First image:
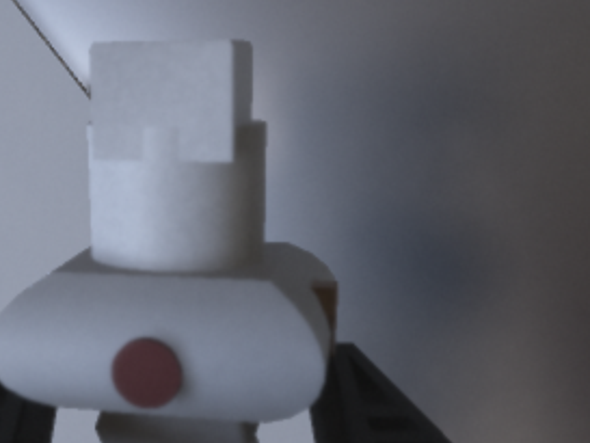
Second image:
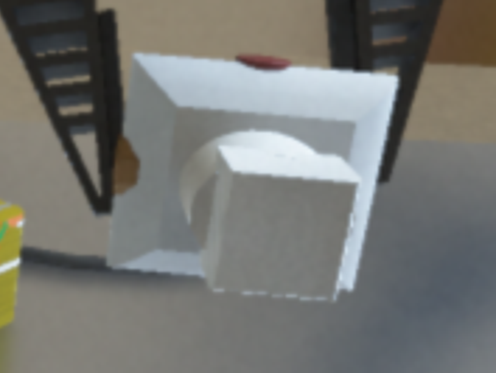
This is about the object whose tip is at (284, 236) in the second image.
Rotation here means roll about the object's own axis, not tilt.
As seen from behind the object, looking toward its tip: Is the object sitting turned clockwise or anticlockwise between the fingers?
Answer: anticlockwise

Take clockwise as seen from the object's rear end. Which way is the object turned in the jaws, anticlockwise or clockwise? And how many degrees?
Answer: anticlockwise, 12 degrees

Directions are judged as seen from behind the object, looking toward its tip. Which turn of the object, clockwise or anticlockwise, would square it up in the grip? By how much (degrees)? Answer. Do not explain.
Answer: clockwise, 12 degrees

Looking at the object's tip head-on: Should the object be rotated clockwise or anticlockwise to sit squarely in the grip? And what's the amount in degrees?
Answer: anticlockwise, 12 degrees
